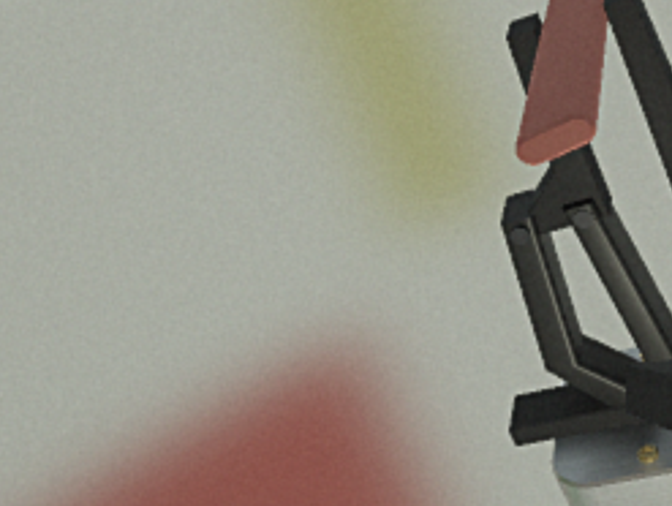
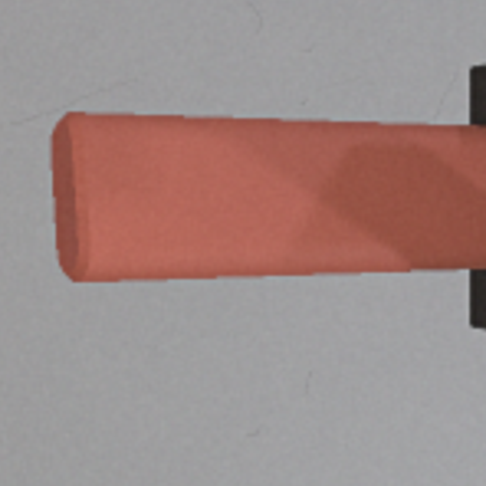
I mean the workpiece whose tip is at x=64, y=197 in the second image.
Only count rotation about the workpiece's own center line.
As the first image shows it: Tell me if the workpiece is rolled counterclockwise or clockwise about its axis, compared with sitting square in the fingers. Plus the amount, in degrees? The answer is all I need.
counterclockwise, 9°
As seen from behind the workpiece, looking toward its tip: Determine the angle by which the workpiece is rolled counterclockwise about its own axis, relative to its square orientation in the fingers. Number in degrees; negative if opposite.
-9
